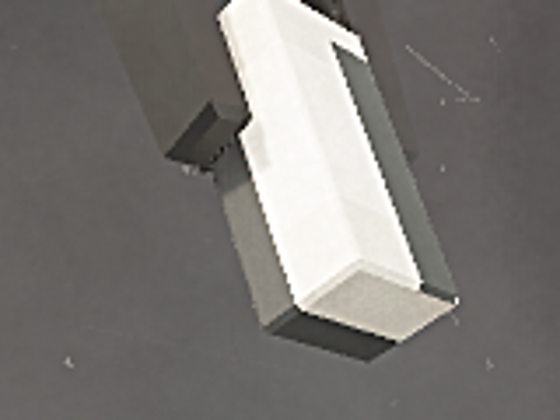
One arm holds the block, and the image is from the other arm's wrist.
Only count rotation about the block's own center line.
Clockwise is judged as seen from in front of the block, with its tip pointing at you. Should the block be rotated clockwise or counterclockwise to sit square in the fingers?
Counterclockwise
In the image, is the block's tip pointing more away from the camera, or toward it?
Toward
